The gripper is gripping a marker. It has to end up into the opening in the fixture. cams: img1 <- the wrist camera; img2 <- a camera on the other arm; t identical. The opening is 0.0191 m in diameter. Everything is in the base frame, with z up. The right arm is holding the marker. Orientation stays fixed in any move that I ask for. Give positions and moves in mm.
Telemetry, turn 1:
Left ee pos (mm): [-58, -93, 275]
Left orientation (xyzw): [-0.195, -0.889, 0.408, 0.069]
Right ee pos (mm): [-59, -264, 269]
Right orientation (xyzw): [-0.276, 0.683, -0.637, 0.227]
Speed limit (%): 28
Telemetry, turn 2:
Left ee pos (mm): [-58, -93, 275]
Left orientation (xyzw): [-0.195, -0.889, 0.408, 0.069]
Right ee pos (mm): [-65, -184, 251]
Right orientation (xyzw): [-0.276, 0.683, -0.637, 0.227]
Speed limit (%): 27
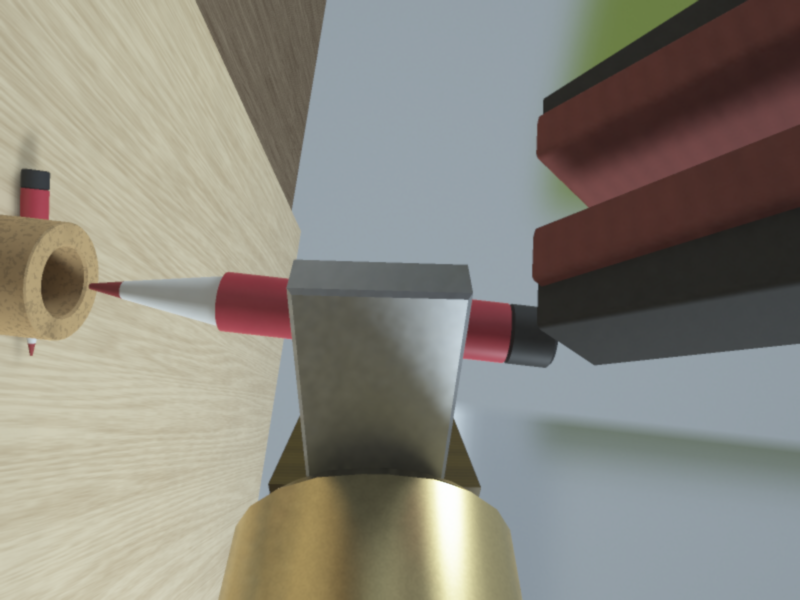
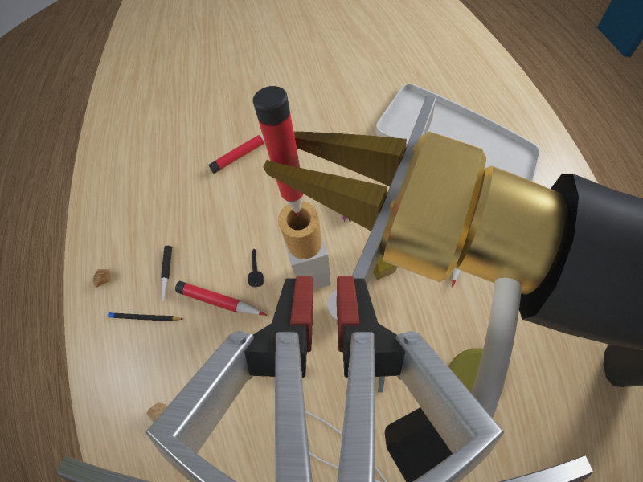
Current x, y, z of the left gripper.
[-58, -93, 275]

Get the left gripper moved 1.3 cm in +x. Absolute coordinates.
[-45, -93, 275]

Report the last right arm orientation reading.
[-0.276, 0.683, -0.637, 0.227]

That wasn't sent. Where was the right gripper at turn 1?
[-59, -264, 269]
